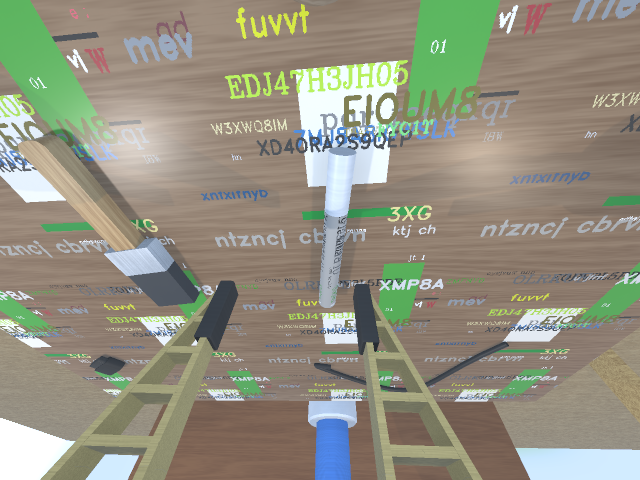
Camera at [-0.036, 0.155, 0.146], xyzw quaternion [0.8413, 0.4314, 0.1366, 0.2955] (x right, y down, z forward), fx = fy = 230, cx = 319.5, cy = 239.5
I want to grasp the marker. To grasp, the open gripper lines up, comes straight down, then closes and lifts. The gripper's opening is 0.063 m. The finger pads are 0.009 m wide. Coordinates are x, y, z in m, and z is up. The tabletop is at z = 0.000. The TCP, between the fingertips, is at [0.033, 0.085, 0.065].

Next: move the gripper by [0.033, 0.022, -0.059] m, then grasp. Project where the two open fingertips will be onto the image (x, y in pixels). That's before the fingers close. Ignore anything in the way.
[312, 240] and [394, 242]

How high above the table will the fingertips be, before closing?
0.006 m

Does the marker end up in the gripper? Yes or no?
Yes
